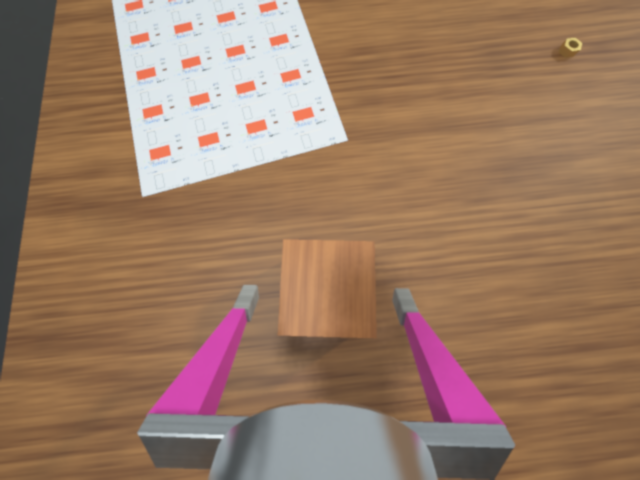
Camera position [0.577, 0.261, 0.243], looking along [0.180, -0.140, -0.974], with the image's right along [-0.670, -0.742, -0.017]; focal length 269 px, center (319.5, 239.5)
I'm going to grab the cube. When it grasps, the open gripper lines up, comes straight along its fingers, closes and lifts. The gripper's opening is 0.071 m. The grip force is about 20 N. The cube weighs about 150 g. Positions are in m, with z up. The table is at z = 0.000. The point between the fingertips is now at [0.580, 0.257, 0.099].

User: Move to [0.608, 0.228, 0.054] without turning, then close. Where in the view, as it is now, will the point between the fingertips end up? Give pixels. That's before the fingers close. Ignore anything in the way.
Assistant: [329, 239]

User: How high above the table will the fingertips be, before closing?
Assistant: 0.054 m

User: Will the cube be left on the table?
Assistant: No.
